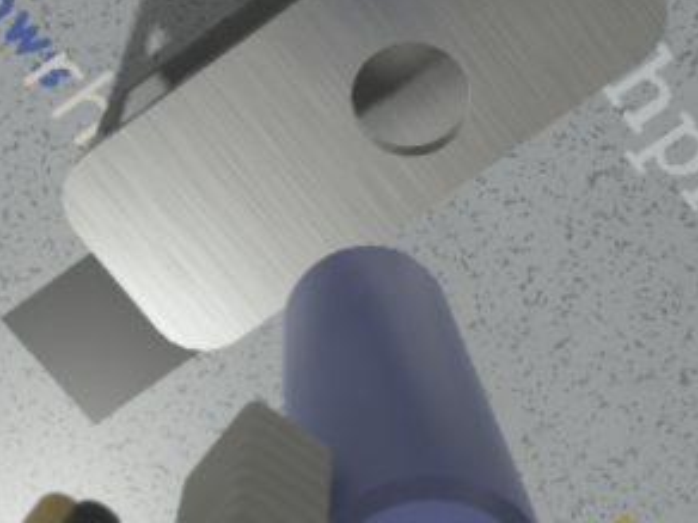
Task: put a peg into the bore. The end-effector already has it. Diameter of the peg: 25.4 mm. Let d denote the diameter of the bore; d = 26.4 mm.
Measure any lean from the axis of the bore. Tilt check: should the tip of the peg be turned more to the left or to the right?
right
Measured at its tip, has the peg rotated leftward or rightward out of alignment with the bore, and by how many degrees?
Leftward, 5°
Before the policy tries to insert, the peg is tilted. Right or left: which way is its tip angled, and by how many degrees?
Left, 5 degrees
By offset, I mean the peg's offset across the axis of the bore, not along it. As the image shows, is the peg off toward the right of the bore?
No
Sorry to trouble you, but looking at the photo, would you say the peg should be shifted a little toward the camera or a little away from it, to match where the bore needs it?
toward
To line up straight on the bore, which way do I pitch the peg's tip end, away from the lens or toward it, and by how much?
Toward the lens, 9°
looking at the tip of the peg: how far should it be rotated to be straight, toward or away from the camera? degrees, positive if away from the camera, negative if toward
-9°
